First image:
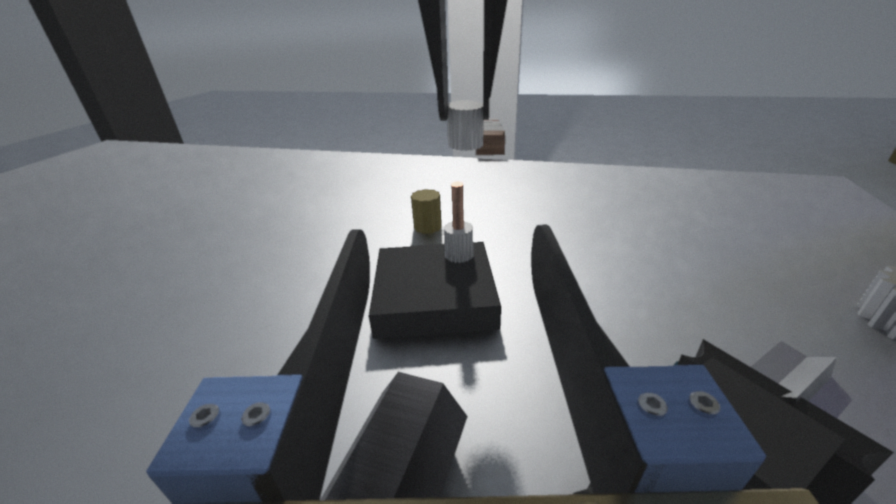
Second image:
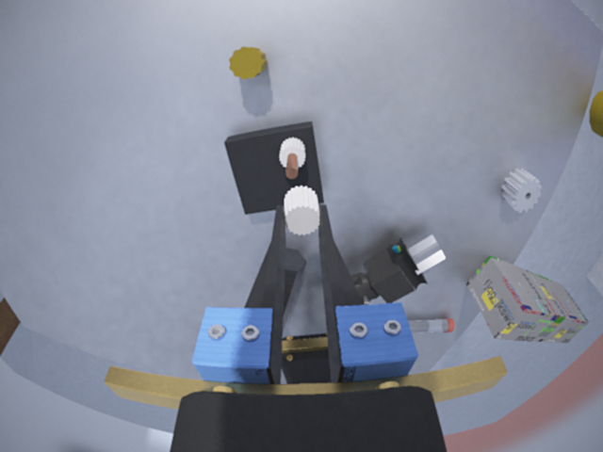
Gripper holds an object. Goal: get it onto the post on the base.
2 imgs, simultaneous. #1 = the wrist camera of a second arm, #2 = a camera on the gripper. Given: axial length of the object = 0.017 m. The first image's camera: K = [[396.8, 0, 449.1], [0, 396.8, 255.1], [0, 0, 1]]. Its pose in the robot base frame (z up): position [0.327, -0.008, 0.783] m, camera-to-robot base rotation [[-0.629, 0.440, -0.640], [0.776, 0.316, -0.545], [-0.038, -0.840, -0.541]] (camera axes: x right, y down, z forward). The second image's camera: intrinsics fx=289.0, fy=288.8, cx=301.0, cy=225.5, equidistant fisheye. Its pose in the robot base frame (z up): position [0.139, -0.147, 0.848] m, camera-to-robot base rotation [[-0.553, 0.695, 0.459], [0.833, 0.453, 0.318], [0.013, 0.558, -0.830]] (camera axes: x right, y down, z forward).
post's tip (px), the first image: (457, 183)
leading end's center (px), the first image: (465, 144)
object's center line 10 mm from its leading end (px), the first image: (465, 121)
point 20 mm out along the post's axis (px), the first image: (455, 141)
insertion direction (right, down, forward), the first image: [0.04, 0.84, 0.54]
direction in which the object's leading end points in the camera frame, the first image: [0.02, 0.81, 0.58]
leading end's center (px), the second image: (300, 200)
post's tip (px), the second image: (291, 173)
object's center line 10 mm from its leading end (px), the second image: (301, 212)
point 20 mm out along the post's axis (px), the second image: (291, 190)
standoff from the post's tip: 20.0 mm
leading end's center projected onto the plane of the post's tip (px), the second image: (300, 181)
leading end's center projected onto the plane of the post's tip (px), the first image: (466, 187)
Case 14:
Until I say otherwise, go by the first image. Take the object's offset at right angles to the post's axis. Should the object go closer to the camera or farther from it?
Farther
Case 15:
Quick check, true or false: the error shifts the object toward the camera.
True
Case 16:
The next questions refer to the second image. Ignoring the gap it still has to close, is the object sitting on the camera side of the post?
No
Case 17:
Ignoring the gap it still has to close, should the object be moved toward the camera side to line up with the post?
Yes
